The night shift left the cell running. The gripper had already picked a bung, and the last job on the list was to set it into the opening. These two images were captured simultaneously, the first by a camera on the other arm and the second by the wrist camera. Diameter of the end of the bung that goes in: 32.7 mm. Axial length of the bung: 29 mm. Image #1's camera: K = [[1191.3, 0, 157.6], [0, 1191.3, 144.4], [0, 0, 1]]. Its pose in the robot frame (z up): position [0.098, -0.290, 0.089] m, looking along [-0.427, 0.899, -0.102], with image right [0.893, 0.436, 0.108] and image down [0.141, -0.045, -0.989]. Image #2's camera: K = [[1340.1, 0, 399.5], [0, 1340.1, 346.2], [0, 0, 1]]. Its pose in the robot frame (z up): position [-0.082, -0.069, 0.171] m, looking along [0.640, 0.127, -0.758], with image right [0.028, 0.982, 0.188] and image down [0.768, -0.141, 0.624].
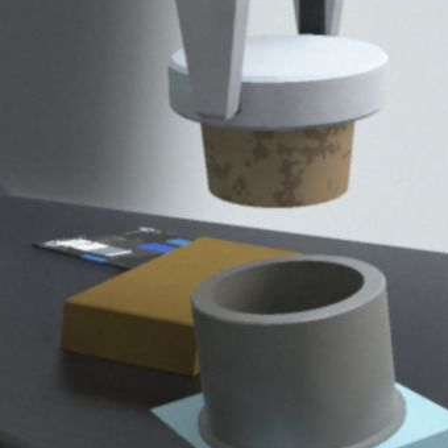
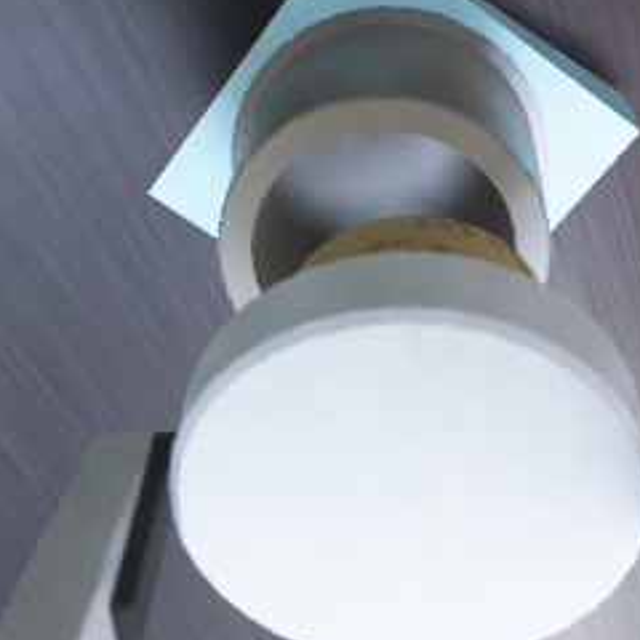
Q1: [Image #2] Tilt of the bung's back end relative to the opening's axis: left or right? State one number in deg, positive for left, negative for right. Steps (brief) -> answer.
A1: Leading end at (416, 331)
20 mm back along its center line: (412, 449)
If it were straight, that would be at (414, 431)
The difference has a component of 0.7 px left
At about 10.1 px/mm, that's 0.7 / 10.1 = 0.1 mm
Its back end leans asin(0.1 / 20) = 0° that way
Answer: 0
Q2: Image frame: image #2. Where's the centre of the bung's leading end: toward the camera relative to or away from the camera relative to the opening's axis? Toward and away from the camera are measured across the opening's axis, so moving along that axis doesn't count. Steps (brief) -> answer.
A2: Image #2: leading end at (416, 331), opening at (383, 256)
Image #1: leading end at (277, 186), opening at (286, 286)
Let g be the gap along the axis, d the offset away from image #2's camera, and s the offset to the right in image #2
s ≈ 4.2 mm
In image #2 it looks 8.1 mm out along the axis: 0.45 g + 0.89 d - 0.02 s = 8.1
In image #1 it looks 21.5 mm out along the axis: 0.94 g - 0.15 d + 0.3 s = 21.5
Solving: g = 21.3 mm, d = -1.6 mm
Answer: Toward
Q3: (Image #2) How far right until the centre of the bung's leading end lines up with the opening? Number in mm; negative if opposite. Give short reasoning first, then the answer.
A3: Leading end at (416, 331), opening at (383, 256)
Gap along the axis ≈ 21.2 mm
Pushed straight in, it lands at (417, 247)
Its miss has a component of 33.4 px right
Scale that way ≈ 7.98 px/mm
Offset = 33.4 / 7.98 = 4.2 mm
Answer: -4.2
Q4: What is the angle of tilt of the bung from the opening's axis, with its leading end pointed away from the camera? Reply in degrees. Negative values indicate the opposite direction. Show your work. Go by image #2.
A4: Leading end at (416, 331)
20 mm back along its center line: (412, 449)
If it were straight, that would be at (414, 431)
The difference has a component of 18.3 px away from the camera
At about 8.36 px/mm, that's 18.3 / 8.36 = 2.2 mm
Its back end leans asin(2.2 / 20) = 6° that way, so its leading end points toward the camera
Answer: -6
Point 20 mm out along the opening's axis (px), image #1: (276, 197)
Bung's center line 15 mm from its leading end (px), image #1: (277, 118)
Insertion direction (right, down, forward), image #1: [0.13, 0.97, 0.21]
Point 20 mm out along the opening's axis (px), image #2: (378, 335)
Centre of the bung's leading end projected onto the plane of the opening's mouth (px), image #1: (288, 279)
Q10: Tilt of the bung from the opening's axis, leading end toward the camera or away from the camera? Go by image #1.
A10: Away
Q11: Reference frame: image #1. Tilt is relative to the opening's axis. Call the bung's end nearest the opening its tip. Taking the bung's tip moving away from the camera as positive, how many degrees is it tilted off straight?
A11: 3°
